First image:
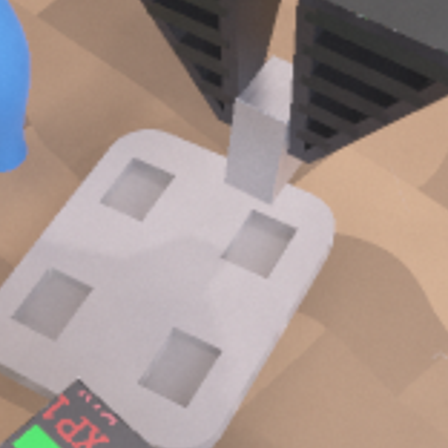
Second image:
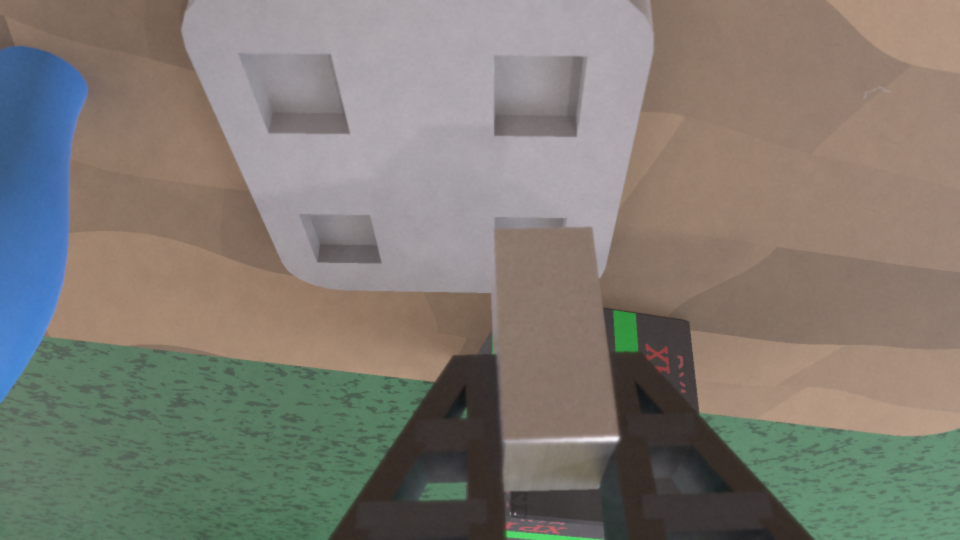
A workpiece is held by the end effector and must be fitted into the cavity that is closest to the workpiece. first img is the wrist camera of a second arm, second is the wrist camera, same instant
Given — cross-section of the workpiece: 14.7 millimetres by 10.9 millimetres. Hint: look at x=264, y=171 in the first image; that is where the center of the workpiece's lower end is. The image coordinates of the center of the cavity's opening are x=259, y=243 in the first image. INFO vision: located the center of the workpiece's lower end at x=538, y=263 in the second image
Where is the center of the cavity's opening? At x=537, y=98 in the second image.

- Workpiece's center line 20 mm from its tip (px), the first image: x=276, y=105
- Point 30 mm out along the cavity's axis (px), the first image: x=265, y=158
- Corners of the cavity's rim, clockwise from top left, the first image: x=252, y=208, x=298, y=229, x=267, y=279, x=220, y=257
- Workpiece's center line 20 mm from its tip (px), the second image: x=551, y=422
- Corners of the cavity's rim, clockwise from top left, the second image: x=493, y=55, x=587, y=56, x=577, y=137, x=493, y=136
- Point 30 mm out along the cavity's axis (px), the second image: x=538, y=294
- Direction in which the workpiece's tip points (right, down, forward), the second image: [-0.03, -0.84, 0.55]
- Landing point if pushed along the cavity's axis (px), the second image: x=537, y=98
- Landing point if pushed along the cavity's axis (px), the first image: x=259, y=242

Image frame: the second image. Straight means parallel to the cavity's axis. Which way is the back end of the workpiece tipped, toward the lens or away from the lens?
Toward the lens

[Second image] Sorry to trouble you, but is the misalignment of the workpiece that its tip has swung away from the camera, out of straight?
Yes

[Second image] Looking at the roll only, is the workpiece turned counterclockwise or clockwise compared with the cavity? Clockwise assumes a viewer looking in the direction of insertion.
Clockwise

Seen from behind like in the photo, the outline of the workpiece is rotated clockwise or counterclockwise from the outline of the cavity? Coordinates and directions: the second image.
clockwise

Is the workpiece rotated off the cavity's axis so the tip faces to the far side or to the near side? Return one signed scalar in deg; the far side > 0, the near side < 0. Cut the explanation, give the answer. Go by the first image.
-1
